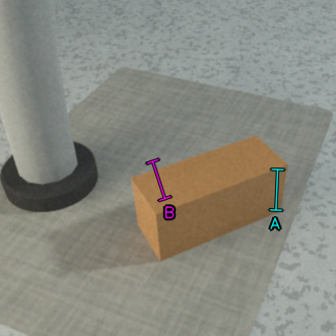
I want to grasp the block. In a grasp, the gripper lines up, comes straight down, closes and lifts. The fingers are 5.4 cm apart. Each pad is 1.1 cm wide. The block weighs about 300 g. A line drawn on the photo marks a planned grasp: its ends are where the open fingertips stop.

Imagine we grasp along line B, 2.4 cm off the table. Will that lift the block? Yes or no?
No
